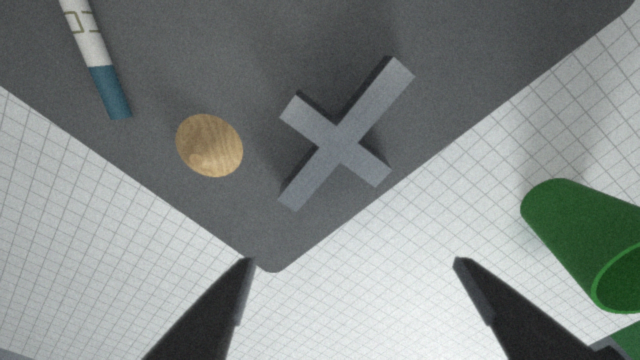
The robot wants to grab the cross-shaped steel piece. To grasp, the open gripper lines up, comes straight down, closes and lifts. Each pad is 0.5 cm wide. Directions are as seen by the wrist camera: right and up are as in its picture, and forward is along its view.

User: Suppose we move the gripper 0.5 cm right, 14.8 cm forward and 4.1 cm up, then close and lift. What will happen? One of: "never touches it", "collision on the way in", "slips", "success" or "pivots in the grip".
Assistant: collision on the way in
